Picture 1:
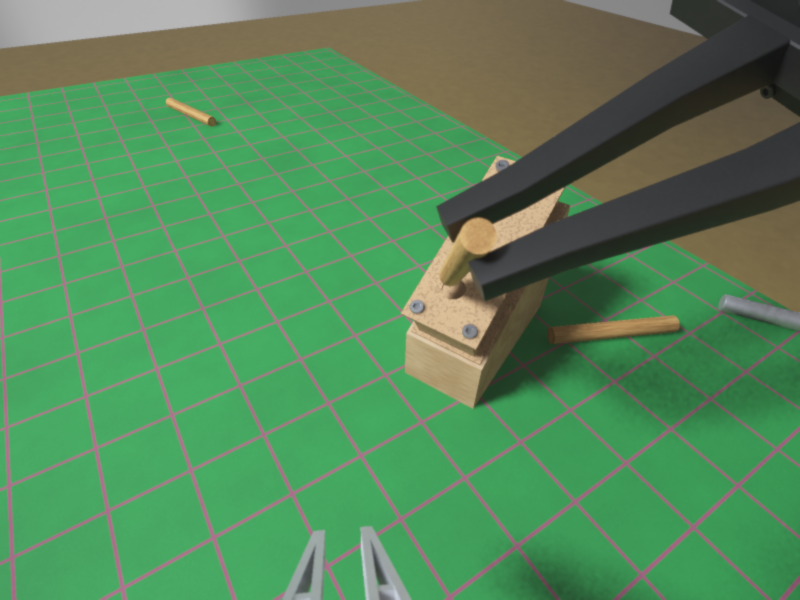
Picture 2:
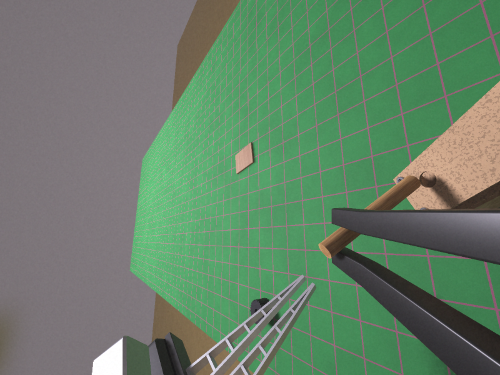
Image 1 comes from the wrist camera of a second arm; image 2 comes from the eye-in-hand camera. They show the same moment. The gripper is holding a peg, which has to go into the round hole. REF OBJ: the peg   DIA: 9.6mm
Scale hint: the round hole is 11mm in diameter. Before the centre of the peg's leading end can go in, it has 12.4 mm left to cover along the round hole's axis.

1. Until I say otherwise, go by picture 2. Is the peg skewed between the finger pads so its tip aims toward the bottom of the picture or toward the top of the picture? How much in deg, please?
29° up

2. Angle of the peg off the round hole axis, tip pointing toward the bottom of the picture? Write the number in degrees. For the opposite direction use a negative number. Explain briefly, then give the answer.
Tip at [412, 181]
50 mm back along its center line: [356, 225]
If it were straight, that would be at [344, 192]
The difference has a component of 35.0 px toward the bottom of the picture
At about 1.73 px/mm, that's 35.0 / 1.73 = 20.2 mm
Its back end leans asin(20.2 / 50) = 24° that way, so its tip points toward the top of the picture
So: -24
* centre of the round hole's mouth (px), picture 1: [453, 288]
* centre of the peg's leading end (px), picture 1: [450, 275]
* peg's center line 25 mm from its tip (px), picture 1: [457, 265]
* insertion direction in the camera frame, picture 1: [0.22, 0.42, 0.88]
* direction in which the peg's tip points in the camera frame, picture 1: [0.01, 0.09, 1.00]
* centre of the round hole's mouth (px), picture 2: [427, 179]
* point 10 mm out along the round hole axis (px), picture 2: [415, 181]
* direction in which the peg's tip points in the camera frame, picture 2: [0.82, -0.52, 0.23]
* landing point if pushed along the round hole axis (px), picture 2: [427, 179]
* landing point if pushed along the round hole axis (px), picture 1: [454, 288]
